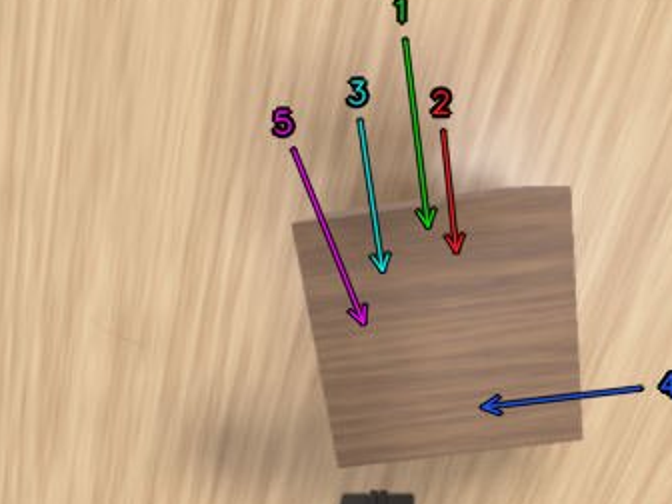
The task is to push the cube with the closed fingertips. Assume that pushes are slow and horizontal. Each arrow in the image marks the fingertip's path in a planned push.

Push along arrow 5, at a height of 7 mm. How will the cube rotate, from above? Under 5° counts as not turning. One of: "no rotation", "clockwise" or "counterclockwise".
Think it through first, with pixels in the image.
The push goes from (293, 149) to (363, 323).
In the image, it goes mostly down.
The center of mass is at (438, 306). Projected to the push's height, it's at (434, 289).
The push's line passes left of the center of mass.
Pushing down, left of the center of mass, turns it counterclockwise.
Answer: counterclockwise
